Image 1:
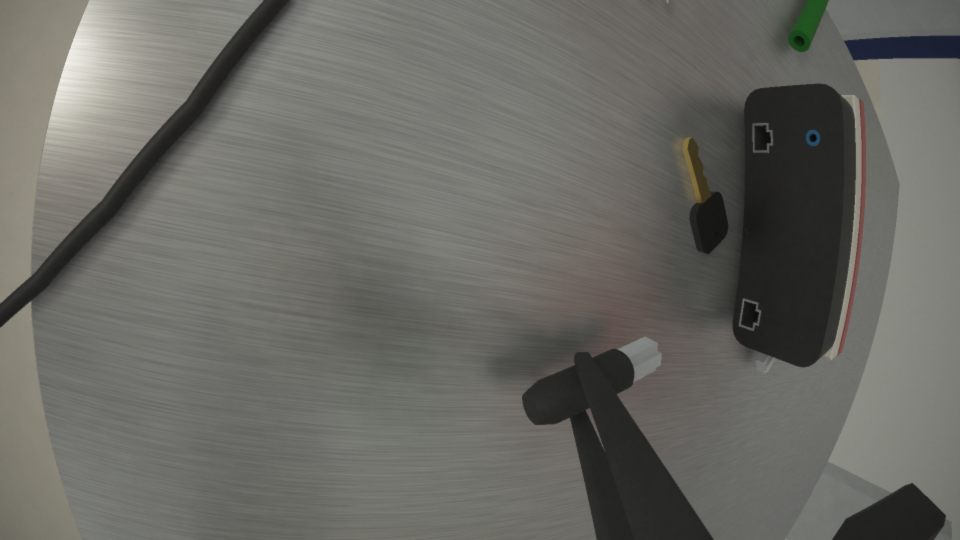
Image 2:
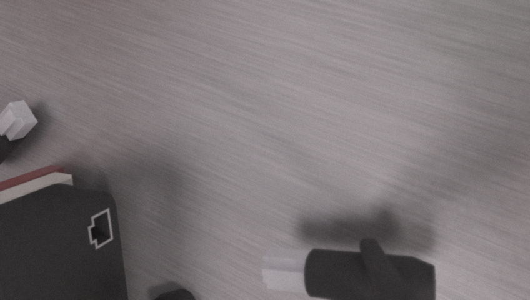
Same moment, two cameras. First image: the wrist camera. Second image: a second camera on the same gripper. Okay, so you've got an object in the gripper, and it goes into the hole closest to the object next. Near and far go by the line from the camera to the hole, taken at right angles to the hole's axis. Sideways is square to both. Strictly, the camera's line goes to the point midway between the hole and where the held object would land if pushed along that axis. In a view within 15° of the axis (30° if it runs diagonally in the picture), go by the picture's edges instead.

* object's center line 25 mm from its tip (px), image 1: (598, 378)
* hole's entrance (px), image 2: (102, 228)
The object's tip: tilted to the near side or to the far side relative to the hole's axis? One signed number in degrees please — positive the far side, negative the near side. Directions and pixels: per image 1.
-5
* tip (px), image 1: (650, 353)
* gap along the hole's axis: 75 mm
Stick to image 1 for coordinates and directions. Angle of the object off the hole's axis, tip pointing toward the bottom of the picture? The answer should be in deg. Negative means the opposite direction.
-6
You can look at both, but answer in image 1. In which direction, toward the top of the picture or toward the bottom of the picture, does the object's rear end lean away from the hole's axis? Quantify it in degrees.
6° down
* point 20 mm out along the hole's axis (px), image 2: (140, 237)
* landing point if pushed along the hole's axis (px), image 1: (749, 316)
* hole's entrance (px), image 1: (748, 314)
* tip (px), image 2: (268, 267)
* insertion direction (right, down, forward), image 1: [0.91, -0.10, 0.40]
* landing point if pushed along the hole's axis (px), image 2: (101, 227)
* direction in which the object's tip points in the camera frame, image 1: [0.90, -0.23, 0.37]
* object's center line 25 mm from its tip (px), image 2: (342, 275)
